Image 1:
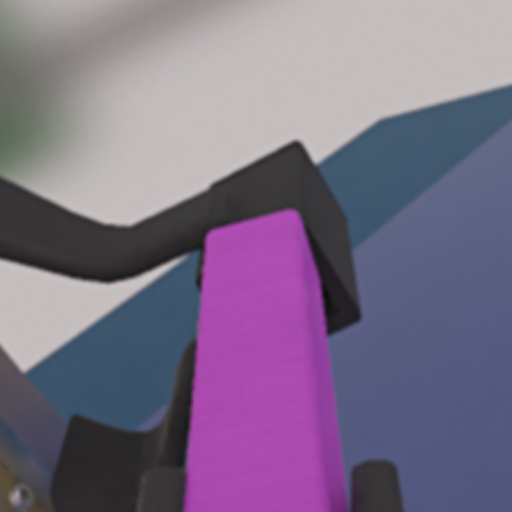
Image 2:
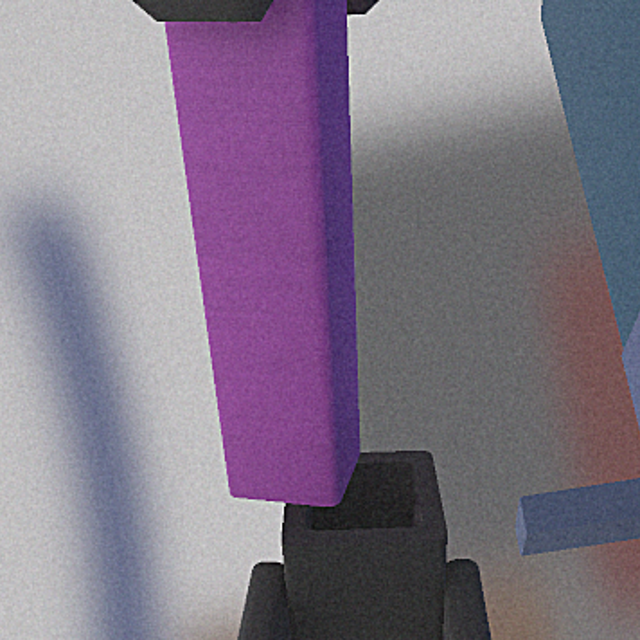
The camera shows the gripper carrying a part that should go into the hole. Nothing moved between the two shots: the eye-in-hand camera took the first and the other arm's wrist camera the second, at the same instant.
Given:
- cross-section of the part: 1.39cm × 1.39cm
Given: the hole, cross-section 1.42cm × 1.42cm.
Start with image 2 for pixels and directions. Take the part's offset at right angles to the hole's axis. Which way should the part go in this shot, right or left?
It should go right.

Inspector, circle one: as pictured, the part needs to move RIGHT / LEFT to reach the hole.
Right

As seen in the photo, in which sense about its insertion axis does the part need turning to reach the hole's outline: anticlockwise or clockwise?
anticlockwise

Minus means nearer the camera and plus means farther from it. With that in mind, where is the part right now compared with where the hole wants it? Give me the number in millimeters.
+2.3 mm
